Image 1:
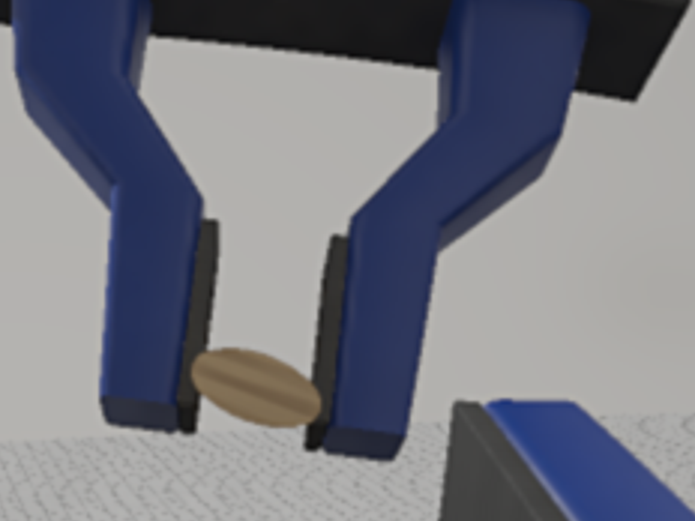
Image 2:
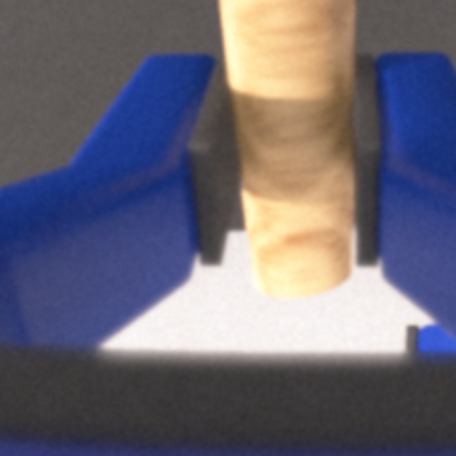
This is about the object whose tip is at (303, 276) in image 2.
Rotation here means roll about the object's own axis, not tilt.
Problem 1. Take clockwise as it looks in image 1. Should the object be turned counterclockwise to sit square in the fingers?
Yes
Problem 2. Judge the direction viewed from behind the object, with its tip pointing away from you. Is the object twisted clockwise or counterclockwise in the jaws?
Counterclockwise
